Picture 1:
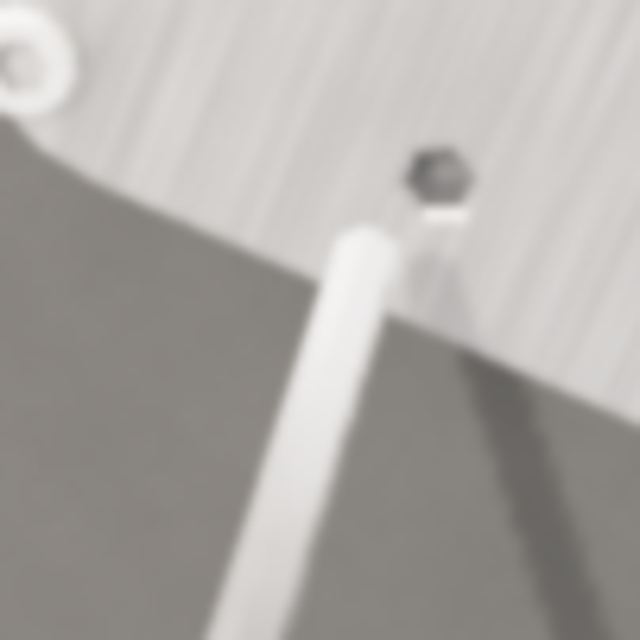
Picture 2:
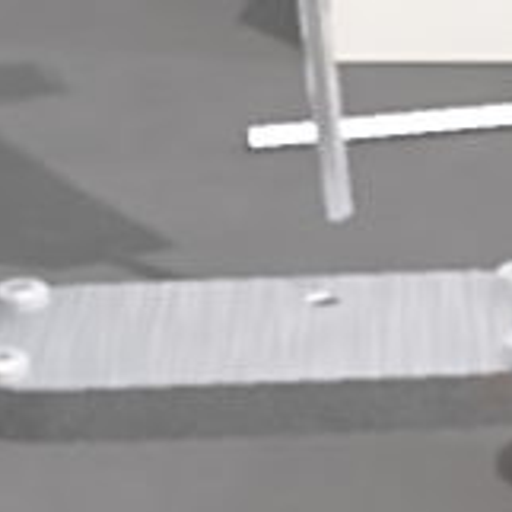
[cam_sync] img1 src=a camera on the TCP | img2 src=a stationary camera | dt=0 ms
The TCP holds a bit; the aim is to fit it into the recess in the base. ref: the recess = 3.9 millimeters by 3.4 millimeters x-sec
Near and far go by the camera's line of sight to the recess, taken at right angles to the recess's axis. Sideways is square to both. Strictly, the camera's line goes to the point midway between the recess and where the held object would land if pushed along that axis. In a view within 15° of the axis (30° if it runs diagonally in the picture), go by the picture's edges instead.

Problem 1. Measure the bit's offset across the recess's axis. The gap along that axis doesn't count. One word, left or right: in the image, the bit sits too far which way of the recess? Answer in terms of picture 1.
left
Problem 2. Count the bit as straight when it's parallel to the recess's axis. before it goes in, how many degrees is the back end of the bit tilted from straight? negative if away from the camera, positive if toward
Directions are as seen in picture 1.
+2°
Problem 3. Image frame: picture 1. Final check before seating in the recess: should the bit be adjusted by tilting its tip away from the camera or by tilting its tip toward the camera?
It should be adjusted by tilting its tip 2° toward the camera.
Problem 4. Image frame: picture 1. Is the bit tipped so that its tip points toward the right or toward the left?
Its tip points toward the left.
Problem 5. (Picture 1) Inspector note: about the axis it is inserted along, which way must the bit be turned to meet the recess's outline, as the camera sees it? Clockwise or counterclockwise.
clockwise
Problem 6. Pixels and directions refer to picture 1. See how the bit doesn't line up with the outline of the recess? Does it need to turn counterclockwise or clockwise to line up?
clockwise
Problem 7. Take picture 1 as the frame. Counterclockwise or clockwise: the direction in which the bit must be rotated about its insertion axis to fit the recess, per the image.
clockwise
